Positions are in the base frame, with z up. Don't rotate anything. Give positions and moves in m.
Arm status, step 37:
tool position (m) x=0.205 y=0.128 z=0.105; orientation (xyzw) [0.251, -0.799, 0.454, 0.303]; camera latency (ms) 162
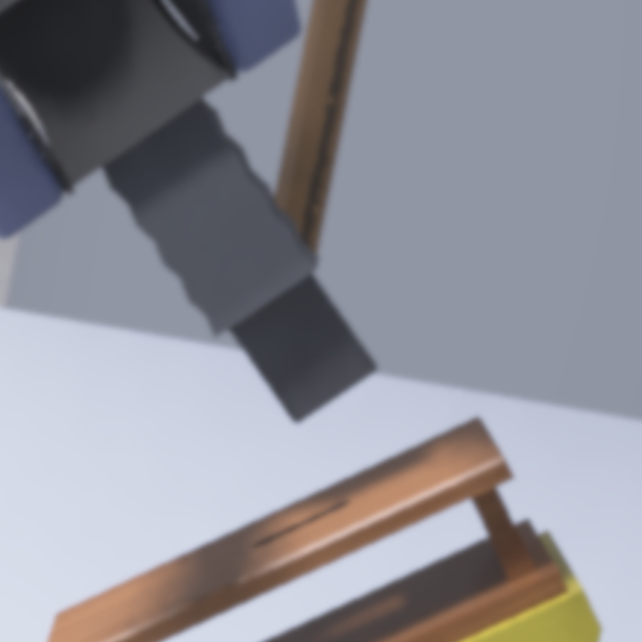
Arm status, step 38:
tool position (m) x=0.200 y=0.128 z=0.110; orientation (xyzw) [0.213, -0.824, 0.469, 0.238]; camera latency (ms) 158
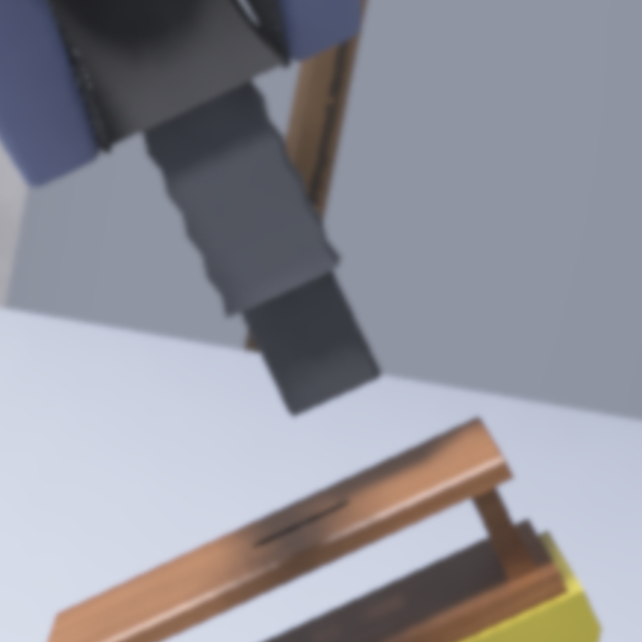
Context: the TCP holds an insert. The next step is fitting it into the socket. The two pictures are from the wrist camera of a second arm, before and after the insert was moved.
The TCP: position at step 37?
x=0.205 y=0.128 z=0.105
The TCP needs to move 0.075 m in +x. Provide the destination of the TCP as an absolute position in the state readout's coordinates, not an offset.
x=0.275 y=0.128 z=0.110
